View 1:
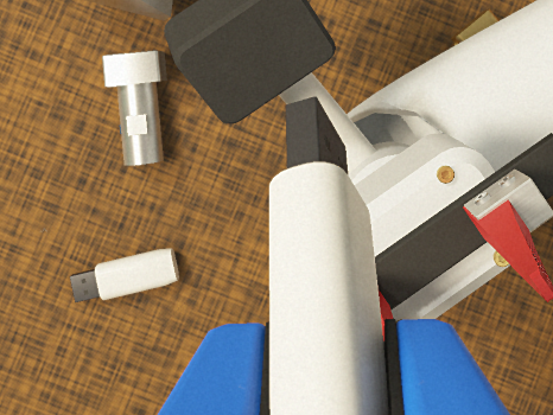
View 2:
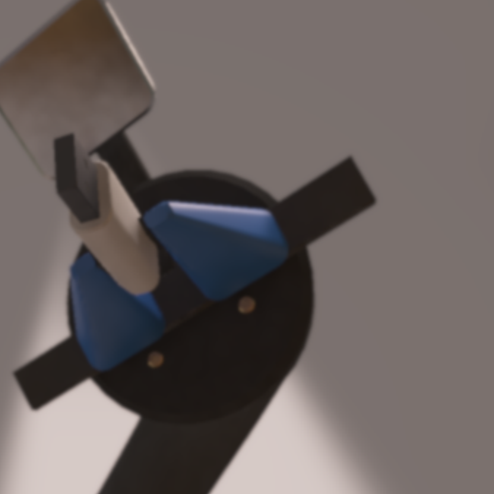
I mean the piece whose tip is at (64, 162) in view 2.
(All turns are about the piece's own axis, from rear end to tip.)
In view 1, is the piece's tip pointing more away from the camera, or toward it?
Away
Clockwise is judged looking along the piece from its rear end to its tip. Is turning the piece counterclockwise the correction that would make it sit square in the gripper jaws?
No
